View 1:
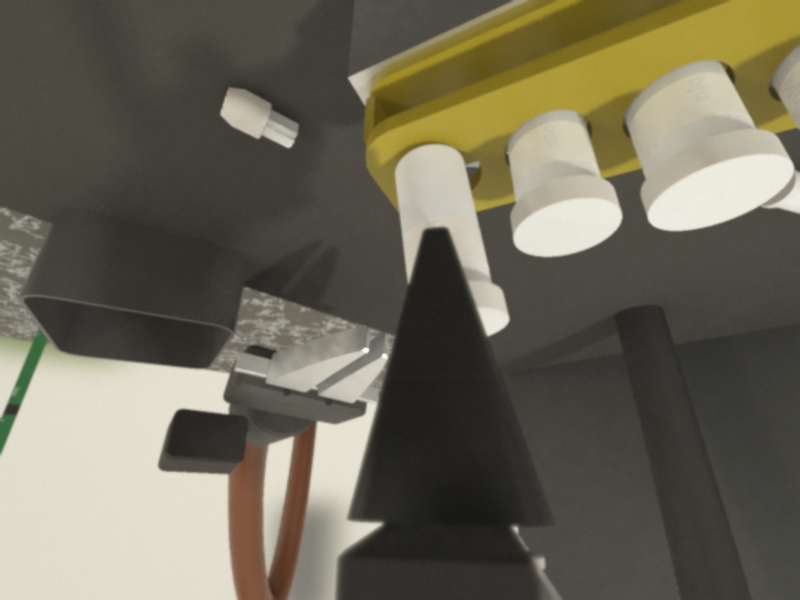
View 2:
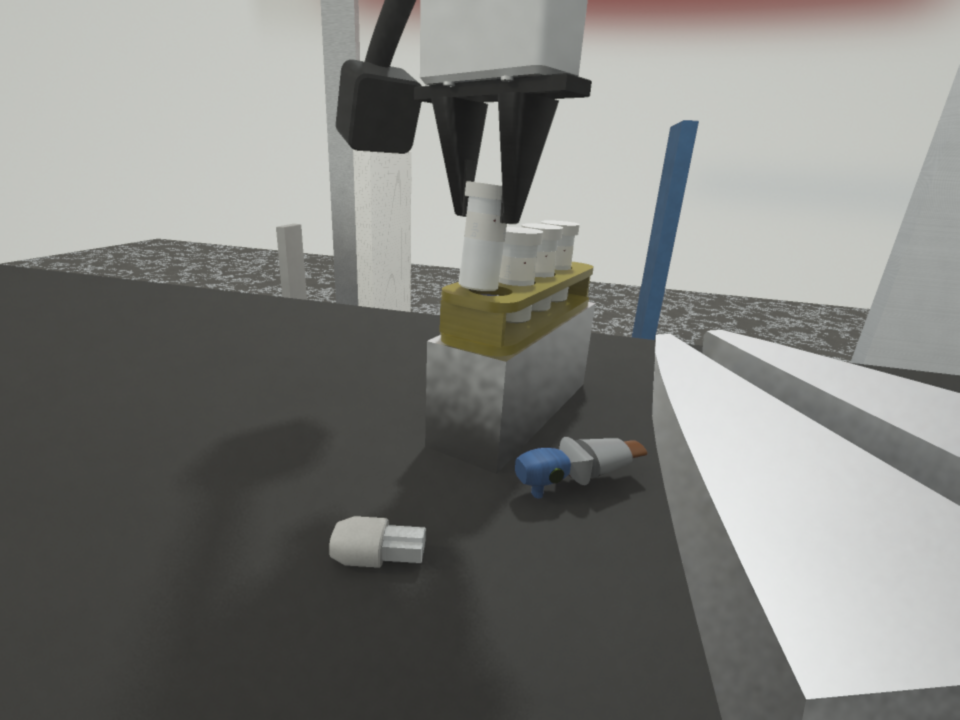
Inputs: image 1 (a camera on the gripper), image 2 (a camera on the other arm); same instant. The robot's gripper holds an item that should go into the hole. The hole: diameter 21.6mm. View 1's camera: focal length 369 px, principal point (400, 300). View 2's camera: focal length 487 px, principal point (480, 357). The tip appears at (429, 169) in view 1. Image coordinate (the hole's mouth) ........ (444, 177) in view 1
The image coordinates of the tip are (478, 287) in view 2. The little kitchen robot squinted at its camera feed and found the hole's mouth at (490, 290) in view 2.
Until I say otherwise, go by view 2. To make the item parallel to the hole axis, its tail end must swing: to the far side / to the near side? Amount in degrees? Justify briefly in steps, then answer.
If it were straight, the item would be seen about 77° from end-on
It's seen about 81° from end-on
Its tail end leans 81 - 77 = 4° to the far side, so its tip points to the near side
=> Near side, 4 degrees
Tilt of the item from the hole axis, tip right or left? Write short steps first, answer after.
Tip at (478, 287)
30 mm back along its center line: (486, 224)
If it were straight, that would be at (481, 224)
The difference has a component of 4.6 px right
At about 2.13 px/mm, that's 4.6 / 2.13 = 2.2 mm
Its tail end leans asin(2.2 / 30) = 4° that way, so its tip points left
=> Left
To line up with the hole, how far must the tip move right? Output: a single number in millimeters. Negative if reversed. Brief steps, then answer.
Tip at (478, 287), hole at (490, 290)
Gap along the axis ≈ 1.0 mm
Pushed straight in, it lands at (477, 289)
Its miss has a component of 12.9 px left
Scale that way ≈ 2.04 px/mm
Offset = 12.9 / 2.04 = 6.3 mm
=> 6.3
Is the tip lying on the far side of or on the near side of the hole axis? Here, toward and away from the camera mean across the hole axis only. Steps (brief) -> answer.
View 2: tip at (478, 287), hole at (490, 290)
View 1: tip at (429, 169), hole at (444, 177)
Let g be the gap along the axis, d the offset away from view 2's camera, and s the offset to the right in view 2
s ≈ -6.3 mm
In view 2 it looks 1.1 mm out along the axis: 0.97 g + 0.24 d = 1.1
In view 1 it looks -4.0 mm across the axis (right is positive): 0.71 d + 0.7 s = -4.0
Solving: g = 1.0 mm, d = 0.6 mm
=> Far side
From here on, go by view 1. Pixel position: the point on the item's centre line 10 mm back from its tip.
(434, 197)
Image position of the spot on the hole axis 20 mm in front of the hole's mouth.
(447, 235)
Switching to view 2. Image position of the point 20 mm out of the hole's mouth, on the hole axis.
(493, 249)
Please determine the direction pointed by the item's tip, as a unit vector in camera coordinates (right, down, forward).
[-0.13, 0.94, 0.30]
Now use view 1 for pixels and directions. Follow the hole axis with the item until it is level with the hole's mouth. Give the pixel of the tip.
(429, 166)
